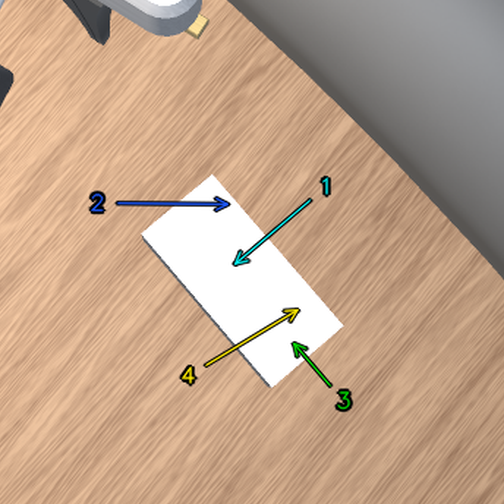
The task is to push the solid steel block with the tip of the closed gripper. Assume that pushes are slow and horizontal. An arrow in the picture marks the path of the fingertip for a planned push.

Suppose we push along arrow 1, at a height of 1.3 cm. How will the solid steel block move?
It slides, and turns counterclockwise by about 20° (seen from above).
